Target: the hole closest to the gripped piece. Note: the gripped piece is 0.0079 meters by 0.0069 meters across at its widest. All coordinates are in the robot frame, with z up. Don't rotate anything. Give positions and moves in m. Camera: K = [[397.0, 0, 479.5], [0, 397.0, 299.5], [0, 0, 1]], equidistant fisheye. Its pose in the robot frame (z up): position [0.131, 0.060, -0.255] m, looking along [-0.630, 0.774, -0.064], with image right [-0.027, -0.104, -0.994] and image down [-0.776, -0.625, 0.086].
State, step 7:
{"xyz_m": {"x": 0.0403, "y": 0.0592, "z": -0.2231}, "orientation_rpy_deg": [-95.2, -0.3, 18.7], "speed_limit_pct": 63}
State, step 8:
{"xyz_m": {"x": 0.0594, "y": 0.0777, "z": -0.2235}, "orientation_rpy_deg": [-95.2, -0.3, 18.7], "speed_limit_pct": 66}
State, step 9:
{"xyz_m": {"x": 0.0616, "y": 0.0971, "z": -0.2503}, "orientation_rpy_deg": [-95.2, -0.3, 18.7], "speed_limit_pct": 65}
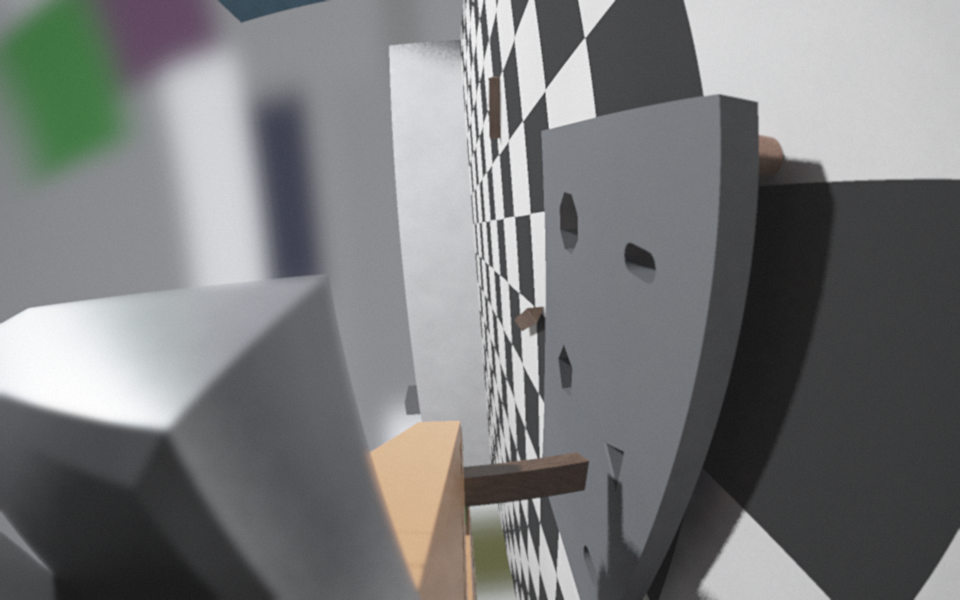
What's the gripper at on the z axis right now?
-0.2503
